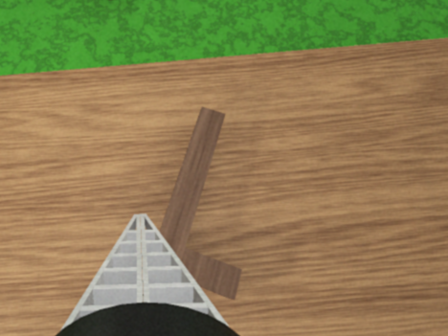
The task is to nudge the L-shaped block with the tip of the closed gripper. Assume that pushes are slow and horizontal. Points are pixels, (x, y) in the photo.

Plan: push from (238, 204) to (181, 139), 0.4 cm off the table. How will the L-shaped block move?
It slides, and turns counterclockwise by about 20° (seen from above).
